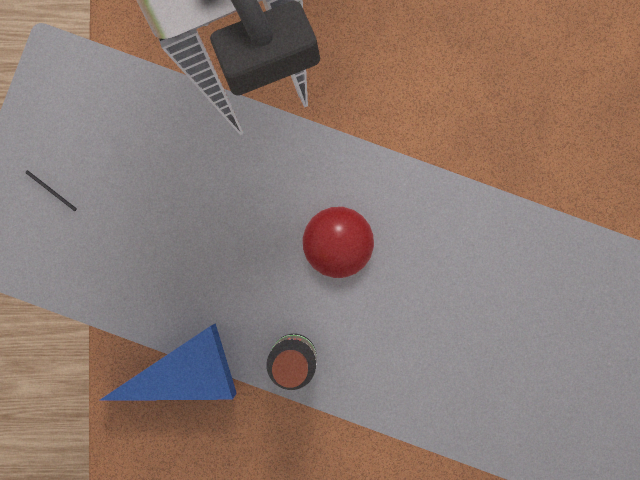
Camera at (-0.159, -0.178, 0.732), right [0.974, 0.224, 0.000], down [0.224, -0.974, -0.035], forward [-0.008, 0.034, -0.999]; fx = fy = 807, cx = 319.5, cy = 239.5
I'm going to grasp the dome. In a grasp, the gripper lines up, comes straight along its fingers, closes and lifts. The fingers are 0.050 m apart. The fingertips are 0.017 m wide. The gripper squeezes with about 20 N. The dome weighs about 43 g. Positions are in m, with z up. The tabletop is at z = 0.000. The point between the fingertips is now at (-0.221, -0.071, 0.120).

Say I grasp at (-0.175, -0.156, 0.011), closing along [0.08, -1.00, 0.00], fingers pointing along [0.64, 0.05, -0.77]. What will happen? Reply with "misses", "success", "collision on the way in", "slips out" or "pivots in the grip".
slips out
